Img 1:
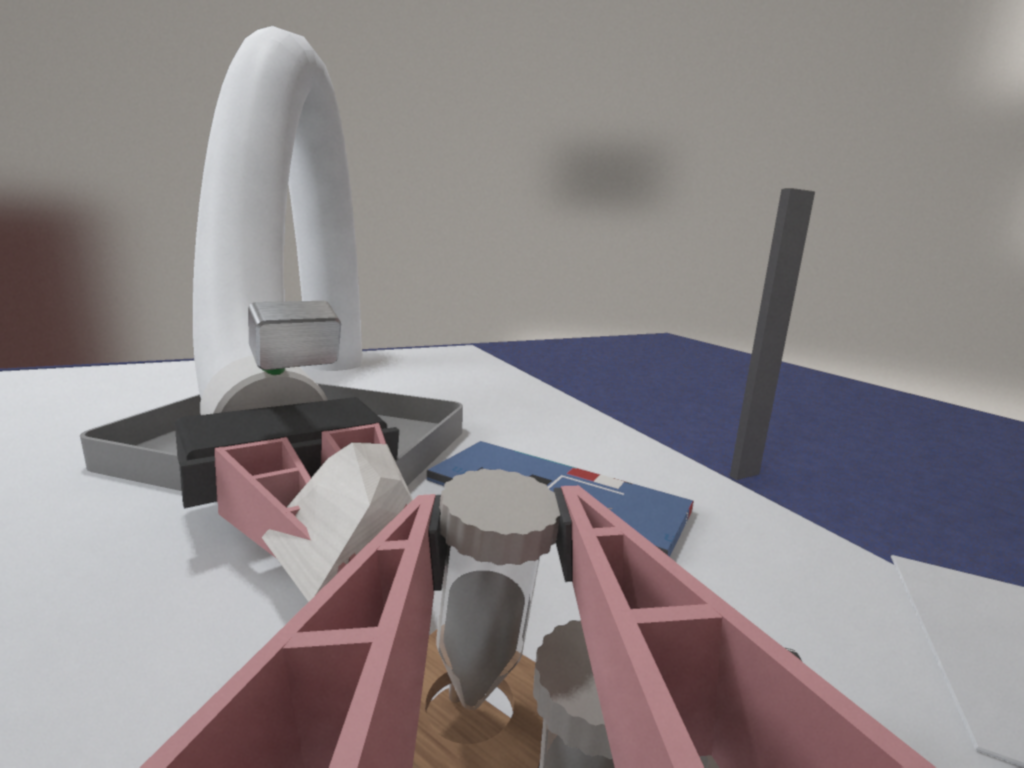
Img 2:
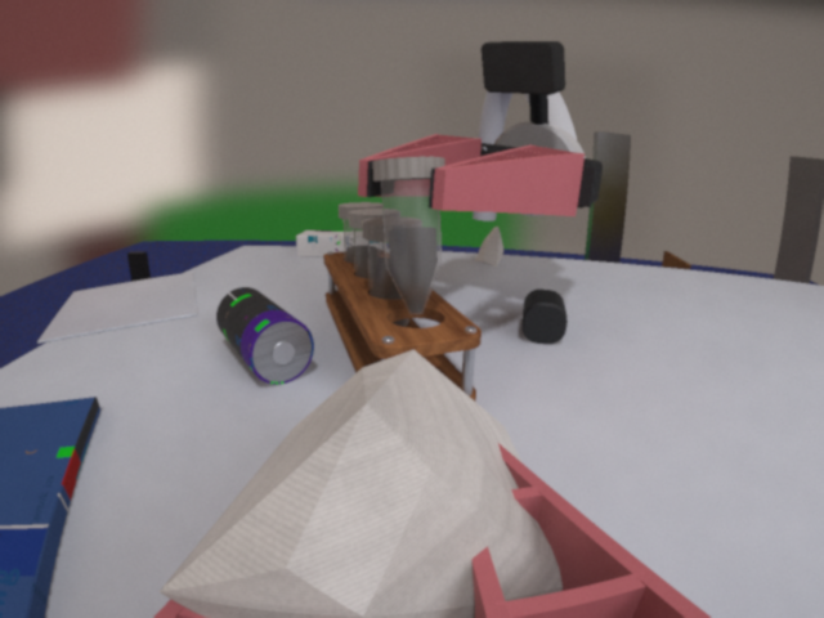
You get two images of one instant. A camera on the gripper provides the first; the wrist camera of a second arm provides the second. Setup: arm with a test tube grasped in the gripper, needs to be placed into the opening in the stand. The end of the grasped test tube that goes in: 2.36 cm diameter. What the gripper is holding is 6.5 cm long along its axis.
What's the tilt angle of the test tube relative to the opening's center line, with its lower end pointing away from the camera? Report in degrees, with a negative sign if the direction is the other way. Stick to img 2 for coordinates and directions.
-4
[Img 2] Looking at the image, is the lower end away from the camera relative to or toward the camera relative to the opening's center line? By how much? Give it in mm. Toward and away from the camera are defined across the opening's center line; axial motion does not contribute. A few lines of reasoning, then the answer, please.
Img 2: lower end at (416, 313), opening at (415, 317)
Img 1: lower end at (471, 700), opening at (469, 701)
Let g be the gap along the axis, d the offset away from img 2's camera, and s the offset to the right in img 2
s ≈ 0.1 mm
In img 2 it looks 1.7 mm out along the axis: 0.93 g + 0.36 d = 1.7
In img 1 it looks 0.3 mm out along the axis: 0.66 g - 0.64 d - 0.39 s = 0.3
Solving: g = 1.5 mm, d = 1.0 mm
Final answer: away, 1.0 mm
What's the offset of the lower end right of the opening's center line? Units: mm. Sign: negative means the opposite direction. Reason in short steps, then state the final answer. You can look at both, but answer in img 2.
Lower end at (416, 313), opening at (415, 317)
Gap along the axis ≈ 1.5 mm
Pushed straight in, it lands at (416, 316)
Its miss has a component of 0.3 px right
Scale that way ≈ 2.3 px/mm
Offset = 0.3 / 2.3 = 0.1 mm
Final answer: 0.1
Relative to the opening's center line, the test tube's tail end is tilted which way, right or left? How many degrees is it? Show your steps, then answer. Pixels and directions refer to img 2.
Lower end at (416, 313)
50 mm back along its center line: (410, 196)
If it were straight, that would be at (417, 197)
The difference has a component of 7.4 px left
At about 2.45 px/mm, that's 7.4 / 2.45 = 3.0 mm
Its tail end leans asin(3.0 / 50) = 3° that way, so its lower end points right
Final answer: left, 3 degrees
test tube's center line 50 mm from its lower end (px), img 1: (493, 551)
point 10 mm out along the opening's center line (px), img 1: (470, 673)
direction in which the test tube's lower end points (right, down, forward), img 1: [-0.14, 0.94, 0.30]
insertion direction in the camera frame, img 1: [-0.04, 0.96, 0.28]
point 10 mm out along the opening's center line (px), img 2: (416, 295)
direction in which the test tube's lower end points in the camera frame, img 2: [0.05, 0.96, 0.26]
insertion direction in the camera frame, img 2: [-0.01, 0.94, 0.34]
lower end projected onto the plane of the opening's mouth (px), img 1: (471, 704)
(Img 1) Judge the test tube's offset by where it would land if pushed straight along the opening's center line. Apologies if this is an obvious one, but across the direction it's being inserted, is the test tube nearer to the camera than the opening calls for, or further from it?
nearer
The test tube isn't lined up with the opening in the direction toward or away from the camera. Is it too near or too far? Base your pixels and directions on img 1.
Too near
